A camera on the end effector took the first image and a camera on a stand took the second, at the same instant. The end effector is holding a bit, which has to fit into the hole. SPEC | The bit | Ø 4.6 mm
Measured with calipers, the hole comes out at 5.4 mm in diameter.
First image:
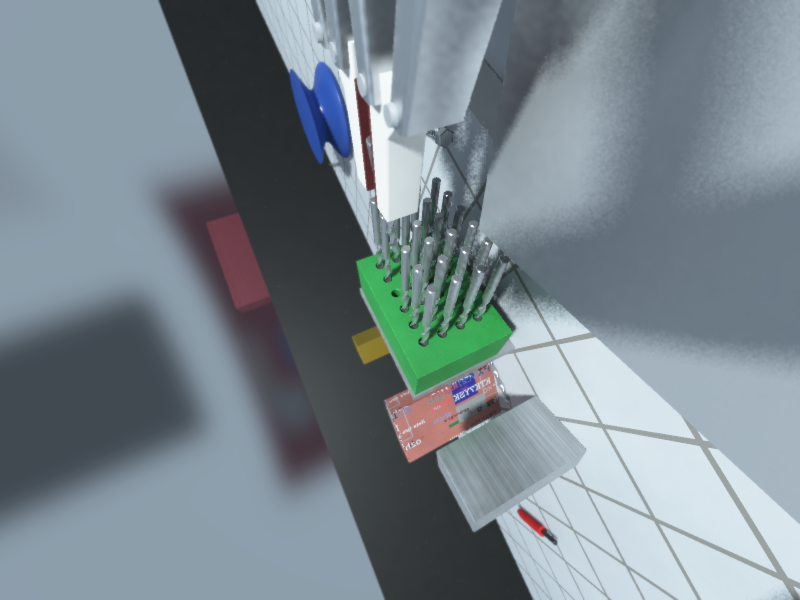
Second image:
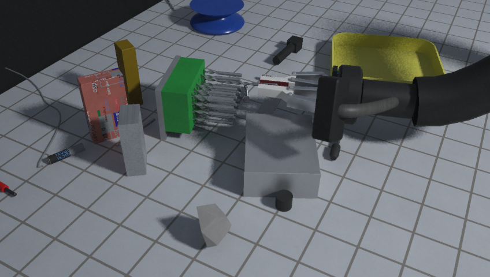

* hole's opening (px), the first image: (396, 292)
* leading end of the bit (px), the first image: (394, 248)
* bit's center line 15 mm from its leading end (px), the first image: (391, 234)
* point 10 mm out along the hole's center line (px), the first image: (395, 283)
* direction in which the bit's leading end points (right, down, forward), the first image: [0.07, 0.31, 0.95]
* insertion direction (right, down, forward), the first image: [0.00, 0.53, 0.85]
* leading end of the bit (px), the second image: (225, 82)
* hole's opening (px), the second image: (198, 80)
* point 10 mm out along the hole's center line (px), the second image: (206, 81)
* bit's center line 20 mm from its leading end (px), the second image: (240, 83)
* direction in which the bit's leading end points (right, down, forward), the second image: [-0.93, -0.09, 0.37]
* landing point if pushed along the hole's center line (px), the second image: (199, 79)
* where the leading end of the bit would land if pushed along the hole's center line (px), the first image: (395, 286)
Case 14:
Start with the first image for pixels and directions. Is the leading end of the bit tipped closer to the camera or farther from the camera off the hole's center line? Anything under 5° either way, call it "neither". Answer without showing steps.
farther
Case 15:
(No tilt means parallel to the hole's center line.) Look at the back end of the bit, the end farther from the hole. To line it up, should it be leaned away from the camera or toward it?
Away
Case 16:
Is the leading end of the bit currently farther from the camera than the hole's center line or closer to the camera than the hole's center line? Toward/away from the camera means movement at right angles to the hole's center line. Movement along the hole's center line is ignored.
farther
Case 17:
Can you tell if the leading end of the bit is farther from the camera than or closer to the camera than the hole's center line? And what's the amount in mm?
4.6 mm farther
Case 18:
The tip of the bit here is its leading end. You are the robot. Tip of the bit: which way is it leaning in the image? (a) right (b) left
a
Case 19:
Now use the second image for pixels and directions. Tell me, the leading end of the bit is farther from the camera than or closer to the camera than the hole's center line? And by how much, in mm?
4.5 mm farther
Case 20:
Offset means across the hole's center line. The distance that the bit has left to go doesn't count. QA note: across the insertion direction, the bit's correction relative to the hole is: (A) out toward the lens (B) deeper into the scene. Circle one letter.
A
